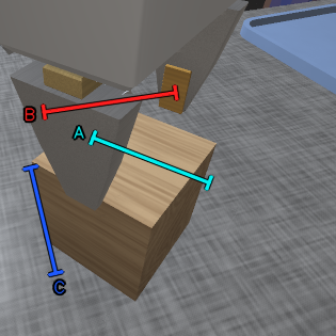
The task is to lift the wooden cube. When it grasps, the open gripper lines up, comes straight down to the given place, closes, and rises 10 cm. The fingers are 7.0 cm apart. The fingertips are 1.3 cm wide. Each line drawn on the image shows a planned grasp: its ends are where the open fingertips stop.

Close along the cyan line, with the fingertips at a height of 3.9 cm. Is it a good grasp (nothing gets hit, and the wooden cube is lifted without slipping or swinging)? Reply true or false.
true
